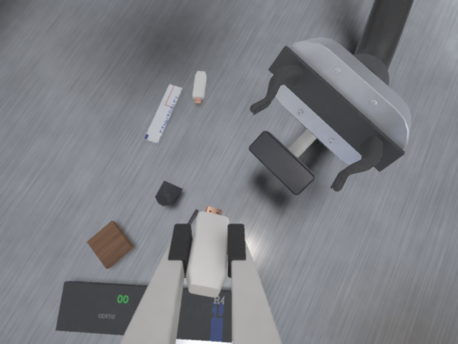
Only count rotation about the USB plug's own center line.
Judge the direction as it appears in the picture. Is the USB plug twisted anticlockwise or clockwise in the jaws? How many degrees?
Clockwise, 15°
